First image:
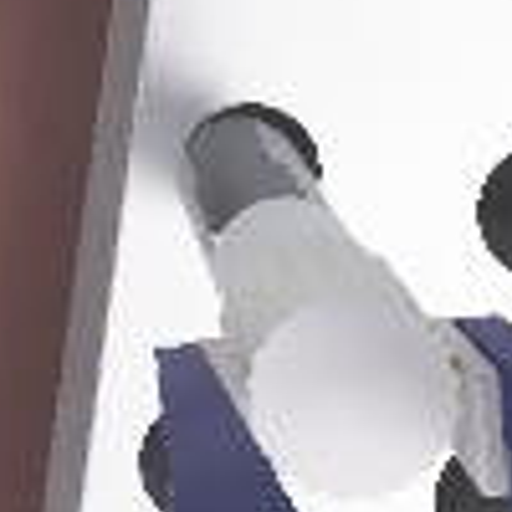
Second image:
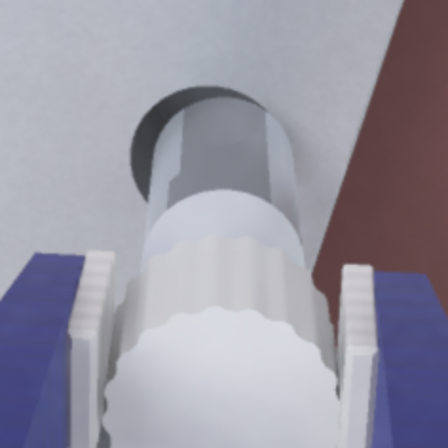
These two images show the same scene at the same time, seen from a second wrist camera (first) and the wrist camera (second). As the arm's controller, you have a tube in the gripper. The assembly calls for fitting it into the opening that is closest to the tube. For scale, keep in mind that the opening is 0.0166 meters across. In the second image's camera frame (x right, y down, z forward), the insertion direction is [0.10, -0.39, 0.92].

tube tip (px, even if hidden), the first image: [237, 177]
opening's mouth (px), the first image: [250, 172]
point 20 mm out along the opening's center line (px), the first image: [290, 225]
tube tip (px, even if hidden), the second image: [223, 160]
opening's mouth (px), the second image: [208, 159]
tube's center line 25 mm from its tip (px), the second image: [222, 250]
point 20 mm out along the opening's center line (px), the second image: [197, 236]
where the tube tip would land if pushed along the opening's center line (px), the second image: [223, 158]
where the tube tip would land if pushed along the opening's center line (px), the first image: [237, 175]

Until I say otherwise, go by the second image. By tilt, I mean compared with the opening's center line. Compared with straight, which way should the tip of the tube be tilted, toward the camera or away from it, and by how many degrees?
Toward the camera, 3°

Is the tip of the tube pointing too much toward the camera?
No

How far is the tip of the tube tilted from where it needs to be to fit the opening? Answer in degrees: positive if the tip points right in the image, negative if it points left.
-2°

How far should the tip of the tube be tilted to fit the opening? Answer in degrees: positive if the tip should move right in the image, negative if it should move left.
+2°

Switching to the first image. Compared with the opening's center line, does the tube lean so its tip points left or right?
right

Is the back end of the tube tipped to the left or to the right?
left
